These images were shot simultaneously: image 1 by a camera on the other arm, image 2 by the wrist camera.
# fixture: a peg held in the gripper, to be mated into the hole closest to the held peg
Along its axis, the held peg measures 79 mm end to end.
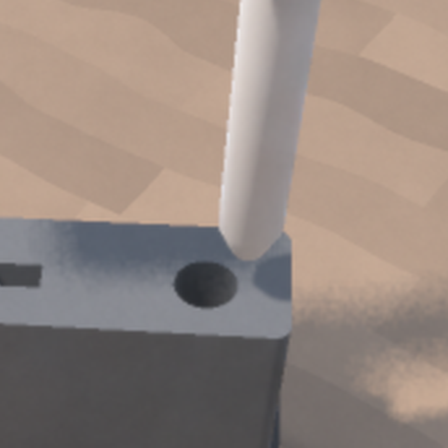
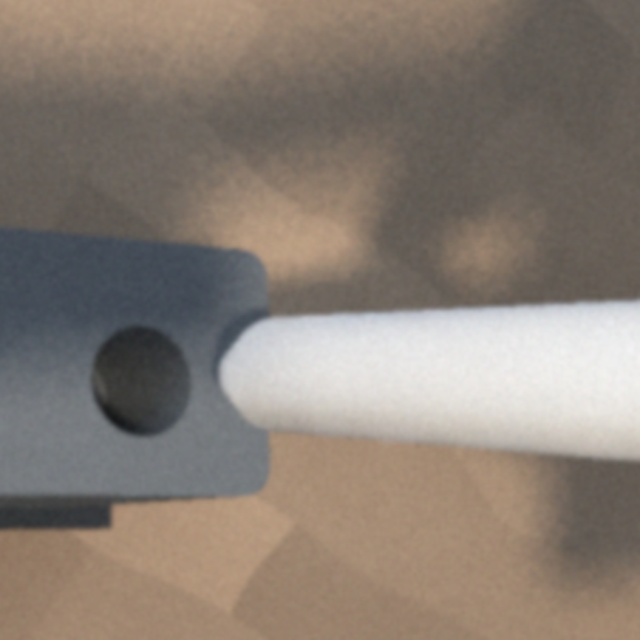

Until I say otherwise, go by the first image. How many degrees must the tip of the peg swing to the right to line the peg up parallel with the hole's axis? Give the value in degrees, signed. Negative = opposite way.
0
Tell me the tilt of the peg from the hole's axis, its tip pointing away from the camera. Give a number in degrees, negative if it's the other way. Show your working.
If it were straight, the peg would be seen about 45° from end-on
It's seen about 38° from end-on
Its rear end leans 45 - 38 = 7° nearer to the camera, so its tip points further from the camera
Answer: 7
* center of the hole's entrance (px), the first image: (205, 284)
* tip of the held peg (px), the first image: (248, 247)
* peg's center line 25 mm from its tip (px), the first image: (260, 149)
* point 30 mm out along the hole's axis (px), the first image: (217, 159)
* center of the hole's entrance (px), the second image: (142, 381)
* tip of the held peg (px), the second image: (245, 374)
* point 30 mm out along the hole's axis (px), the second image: (290, 349)
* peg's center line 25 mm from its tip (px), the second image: (384, 376)
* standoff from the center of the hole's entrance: 10.1 mm
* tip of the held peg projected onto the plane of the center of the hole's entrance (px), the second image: (198, 383)
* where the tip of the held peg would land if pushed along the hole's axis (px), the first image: (243, 286)
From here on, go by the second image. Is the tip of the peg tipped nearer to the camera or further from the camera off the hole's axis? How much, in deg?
2 deg further
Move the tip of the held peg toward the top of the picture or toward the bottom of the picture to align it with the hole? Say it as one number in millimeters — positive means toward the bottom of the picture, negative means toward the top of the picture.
-1.5
